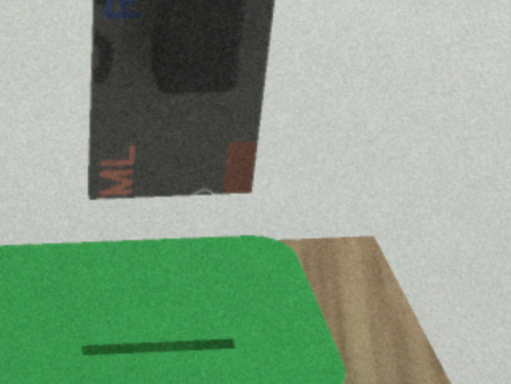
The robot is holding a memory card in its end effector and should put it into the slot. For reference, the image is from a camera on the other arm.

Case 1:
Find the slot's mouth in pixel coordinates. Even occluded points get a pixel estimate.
(158, 346)
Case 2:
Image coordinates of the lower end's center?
(169, 193)
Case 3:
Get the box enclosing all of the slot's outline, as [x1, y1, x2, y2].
[81, 338, 235, 355]
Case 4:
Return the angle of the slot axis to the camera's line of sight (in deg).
54
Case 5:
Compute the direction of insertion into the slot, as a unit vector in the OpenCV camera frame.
[0.00, 0.77, 0.64]
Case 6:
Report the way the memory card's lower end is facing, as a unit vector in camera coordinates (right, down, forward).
[0.00, 0.76, 0.64]
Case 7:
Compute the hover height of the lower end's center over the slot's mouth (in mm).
27.9
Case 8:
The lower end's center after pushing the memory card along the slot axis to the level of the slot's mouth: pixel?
(157, 347)
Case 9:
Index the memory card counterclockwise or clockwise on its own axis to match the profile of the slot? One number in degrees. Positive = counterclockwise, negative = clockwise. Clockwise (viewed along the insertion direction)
0
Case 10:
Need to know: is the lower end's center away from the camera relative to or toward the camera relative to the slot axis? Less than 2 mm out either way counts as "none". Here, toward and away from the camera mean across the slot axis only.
none
